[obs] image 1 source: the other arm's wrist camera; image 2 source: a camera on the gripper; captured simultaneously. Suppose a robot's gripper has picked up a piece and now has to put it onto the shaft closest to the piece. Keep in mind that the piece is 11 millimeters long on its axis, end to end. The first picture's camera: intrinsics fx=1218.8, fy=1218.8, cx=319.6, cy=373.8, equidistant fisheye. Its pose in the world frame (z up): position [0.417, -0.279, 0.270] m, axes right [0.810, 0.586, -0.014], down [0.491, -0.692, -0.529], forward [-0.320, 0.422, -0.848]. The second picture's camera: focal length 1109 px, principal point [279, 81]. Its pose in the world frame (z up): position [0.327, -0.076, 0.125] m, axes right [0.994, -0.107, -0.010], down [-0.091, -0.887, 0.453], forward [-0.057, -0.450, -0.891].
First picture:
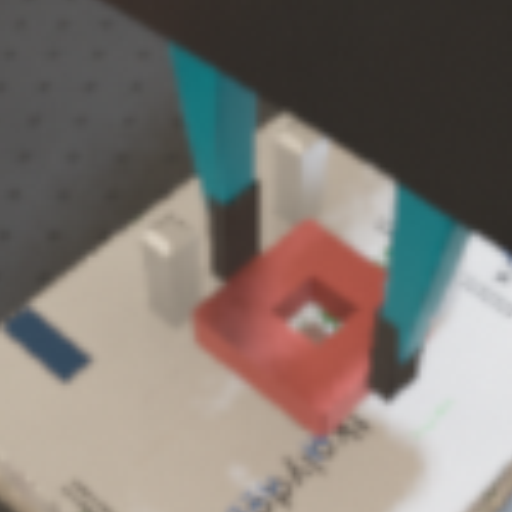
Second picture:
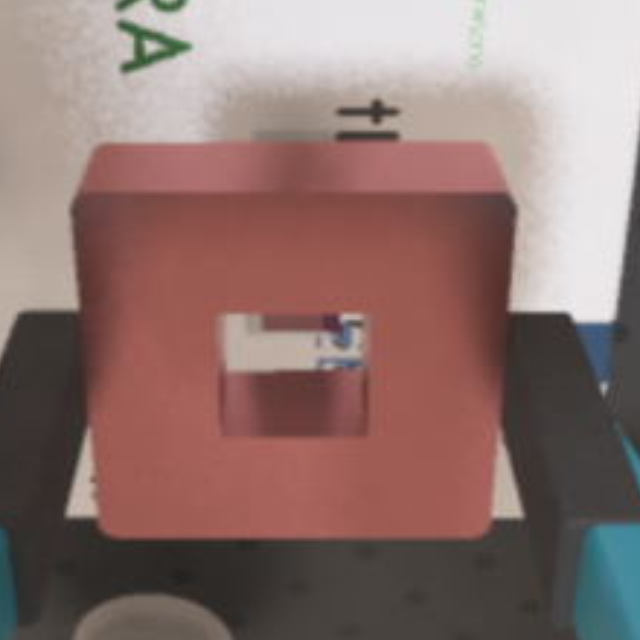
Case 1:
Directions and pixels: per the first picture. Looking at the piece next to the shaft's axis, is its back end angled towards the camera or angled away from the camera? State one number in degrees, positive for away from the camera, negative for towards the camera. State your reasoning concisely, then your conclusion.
If it were straight, the piece would be seen about 37° from end-on
It's seen about 37° from end-on
Its back end leans 37 - 37 = 0°
Answer: 0
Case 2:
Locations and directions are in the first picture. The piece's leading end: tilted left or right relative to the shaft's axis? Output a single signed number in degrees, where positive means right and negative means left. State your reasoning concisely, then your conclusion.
Leading end at [313, 337]
10 mm back along its center line: [315, 311]
If it were straight, that would be at [314, 311]
The difference has a component of 0.2 px right
At about 4.34 px/mm, that's 0.2 / 4.34 = 0.0 mm
Its back end leans asin(0.0 / 10) = 0° that way
Answer: 0
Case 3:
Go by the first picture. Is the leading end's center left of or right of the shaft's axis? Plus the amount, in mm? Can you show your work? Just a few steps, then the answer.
Leading end at [313, 337], shaft at [315, 336]
Gap along the axis ≈ 0.3 mm
Pushed straight on, it lands at [313, 338]
Its miss has a component of 1.9 px left
Scale that way ≈ 4.21 px/mm
Offset = 1.9 / 4.21 = 0.5 mm
Answer: 0.5 mm left
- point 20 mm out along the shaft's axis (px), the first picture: [318, 283]
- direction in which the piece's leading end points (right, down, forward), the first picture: [-0.04, 0.58, 0.82]
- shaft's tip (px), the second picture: [292, 305]
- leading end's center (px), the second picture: [293, 313]
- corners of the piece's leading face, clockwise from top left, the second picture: [88, 140], [498, 139], [473, 465], [114, 465]
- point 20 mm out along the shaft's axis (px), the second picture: [292, 431]
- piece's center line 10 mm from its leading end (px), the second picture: [293, 371]
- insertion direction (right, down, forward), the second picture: [0.01, -0.39, 0.92]
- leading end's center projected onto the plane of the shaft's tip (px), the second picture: [293, 312]
